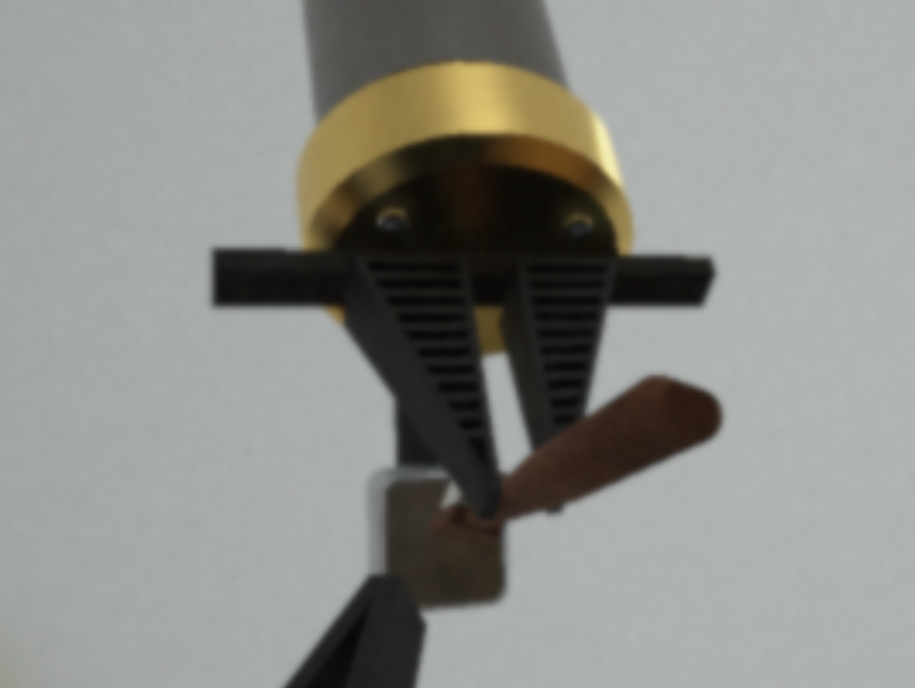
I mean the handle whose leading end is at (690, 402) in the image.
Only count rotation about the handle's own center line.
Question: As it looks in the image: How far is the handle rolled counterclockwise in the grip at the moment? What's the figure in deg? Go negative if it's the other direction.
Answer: -21
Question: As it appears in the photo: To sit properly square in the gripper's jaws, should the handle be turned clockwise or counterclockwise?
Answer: Counterclockwise
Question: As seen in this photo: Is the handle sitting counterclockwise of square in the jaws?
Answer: No
